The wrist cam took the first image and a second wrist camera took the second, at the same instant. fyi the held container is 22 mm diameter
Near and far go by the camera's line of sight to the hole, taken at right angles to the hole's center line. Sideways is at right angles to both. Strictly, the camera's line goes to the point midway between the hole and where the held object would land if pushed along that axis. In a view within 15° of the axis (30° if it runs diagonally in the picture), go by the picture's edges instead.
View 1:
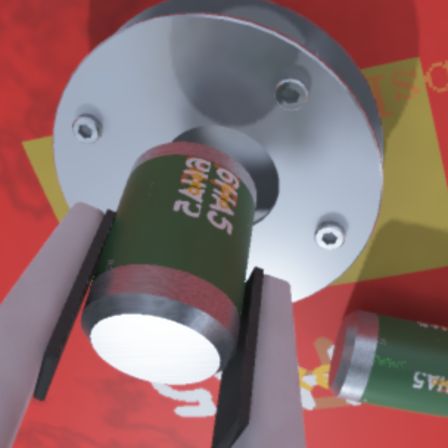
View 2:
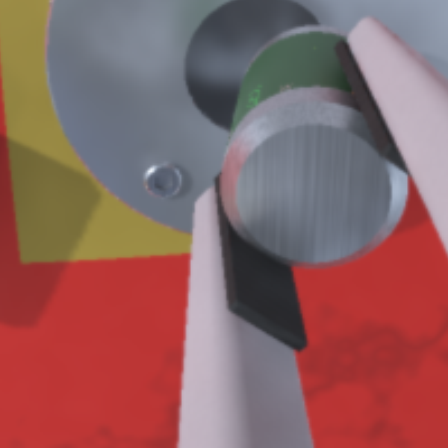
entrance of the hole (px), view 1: (219, 180)
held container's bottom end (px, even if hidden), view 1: (194, 183)
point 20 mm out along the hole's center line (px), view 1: (191, 240)
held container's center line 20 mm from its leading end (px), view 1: (172, 273)
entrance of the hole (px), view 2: (259, 66)
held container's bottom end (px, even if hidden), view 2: (316, 92)
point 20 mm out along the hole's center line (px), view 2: (283, 110)
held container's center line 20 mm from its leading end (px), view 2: (315, 146)
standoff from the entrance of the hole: 12.1 mm
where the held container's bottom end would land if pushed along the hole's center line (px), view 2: (299, 67)
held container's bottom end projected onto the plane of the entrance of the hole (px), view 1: (211, 150)
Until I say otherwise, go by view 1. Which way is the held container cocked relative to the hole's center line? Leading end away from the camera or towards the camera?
towards
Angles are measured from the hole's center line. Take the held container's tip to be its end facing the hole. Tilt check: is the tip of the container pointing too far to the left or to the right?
left
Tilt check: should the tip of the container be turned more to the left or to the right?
right
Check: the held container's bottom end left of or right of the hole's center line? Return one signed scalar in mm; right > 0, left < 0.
-3.8
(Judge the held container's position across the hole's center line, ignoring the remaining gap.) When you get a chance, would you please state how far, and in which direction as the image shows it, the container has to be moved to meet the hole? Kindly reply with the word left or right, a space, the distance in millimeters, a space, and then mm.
right 3.8 mm
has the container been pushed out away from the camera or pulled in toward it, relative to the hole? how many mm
pulled in toward the camera, 5.3 mm
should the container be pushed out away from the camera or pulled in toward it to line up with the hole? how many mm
pushed out away from the camera, 5.3 mm
